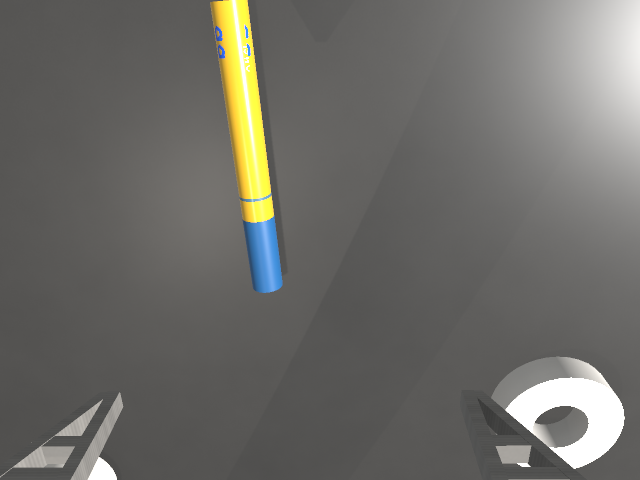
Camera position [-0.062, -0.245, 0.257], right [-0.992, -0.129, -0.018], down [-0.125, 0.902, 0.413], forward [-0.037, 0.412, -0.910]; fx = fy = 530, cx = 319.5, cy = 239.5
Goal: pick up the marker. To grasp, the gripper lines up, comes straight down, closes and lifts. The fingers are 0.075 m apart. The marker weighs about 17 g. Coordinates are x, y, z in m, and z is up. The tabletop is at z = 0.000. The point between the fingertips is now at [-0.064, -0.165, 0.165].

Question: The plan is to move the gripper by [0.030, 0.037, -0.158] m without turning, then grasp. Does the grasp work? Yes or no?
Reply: Yes

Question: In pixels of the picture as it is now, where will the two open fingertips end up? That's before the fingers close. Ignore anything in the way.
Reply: [174, 239] and [318, 238]

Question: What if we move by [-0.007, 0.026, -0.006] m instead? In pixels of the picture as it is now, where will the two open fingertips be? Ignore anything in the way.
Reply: [160, 467] and [458, 467]
